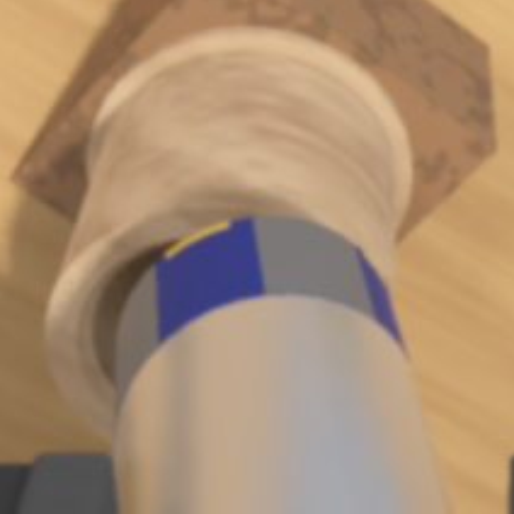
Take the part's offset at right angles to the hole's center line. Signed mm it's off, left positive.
-3.5 mm
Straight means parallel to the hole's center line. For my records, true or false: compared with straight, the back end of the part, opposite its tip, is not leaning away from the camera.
True
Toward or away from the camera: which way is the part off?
Toward the camera
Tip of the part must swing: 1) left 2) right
2
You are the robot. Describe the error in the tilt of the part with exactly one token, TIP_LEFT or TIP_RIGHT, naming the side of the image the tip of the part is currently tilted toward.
TIP_LEFT
